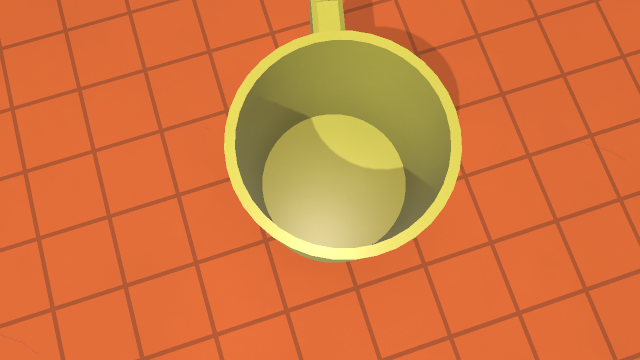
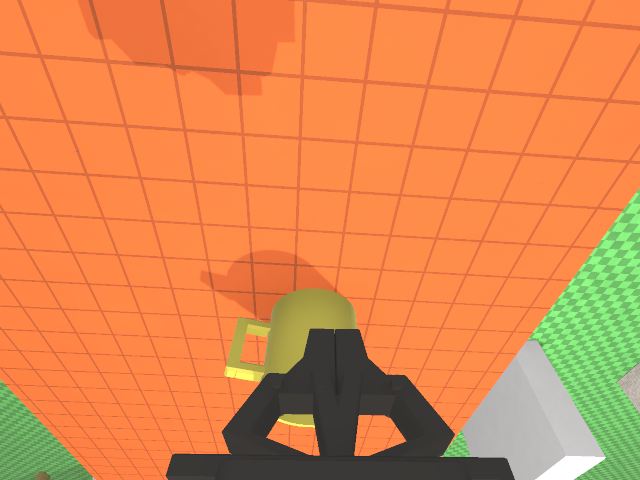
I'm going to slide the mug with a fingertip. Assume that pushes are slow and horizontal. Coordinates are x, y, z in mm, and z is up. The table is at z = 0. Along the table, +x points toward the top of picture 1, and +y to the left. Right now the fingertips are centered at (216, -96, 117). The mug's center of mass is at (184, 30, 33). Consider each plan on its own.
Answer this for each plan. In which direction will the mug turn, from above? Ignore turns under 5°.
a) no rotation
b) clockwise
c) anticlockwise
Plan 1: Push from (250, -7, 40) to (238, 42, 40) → c
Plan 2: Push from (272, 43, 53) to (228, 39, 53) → a
